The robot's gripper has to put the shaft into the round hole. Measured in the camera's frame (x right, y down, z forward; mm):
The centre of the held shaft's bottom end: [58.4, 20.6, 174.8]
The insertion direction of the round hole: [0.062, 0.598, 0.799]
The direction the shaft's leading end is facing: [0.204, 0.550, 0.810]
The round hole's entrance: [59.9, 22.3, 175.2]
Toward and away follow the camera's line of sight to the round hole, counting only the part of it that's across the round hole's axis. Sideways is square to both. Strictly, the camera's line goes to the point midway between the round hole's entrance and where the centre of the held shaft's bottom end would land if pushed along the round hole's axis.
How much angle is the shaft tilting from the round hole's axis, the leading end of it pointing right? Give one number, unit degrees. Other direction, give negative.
6
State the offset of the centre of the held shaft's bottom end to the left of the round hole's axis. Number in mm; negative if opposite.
2
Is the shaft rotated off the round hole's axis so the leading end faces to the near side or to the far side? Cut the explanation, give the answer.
Far side
